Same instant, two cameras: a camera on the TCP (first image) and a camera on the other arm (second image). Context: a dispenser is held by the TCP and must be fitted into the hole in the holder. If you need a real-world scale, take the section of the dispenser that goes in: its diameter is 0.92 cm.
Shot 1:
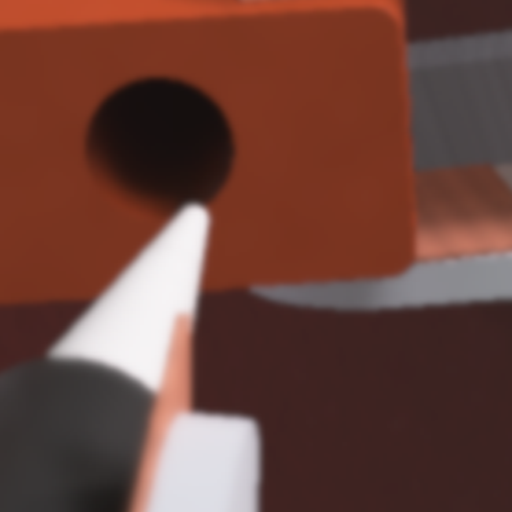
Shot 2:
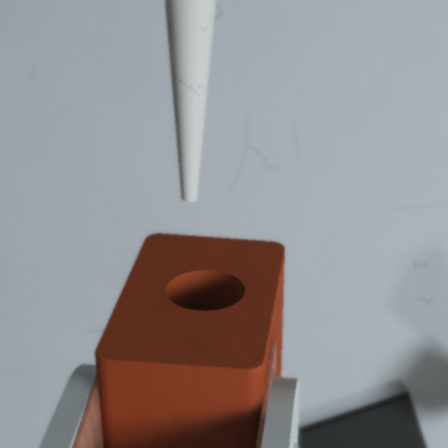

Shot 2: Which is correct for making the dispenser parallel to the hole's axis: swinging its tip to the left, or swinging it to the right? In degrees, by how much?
2° right

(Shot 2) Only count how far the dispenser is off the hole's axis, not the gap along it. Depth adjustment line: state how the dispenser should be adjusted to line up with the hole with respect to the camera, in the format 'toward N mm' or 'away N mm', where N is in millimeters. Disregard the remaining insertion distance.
away 2.8 mm

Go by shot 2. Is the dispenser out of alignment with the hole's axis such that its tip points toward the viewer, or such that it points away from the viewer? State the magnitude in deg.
3° toward
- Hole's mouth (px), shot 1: [159, 148]
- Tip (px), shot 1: [193, 219]
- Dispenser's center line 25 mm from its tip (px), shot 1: [137, 334]
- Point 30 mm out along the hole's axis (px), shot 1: [123, 276]
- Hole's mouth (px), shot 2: [205, 289]
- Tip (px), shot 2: [189, 198]
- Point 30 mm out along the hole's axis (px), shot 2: [200, 63]
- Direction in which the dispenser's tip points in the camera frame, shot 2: [-0.10, 0.86, 0.49]
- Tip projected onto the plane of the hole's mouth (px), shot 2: [192, 301]
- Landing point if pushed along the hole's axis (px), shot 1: [205, 162]

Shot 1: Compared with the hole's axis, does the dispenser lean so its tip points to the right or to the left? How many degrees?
4° right

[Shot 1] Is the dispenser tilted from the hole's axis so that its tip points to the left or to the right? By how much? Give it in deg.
4° right
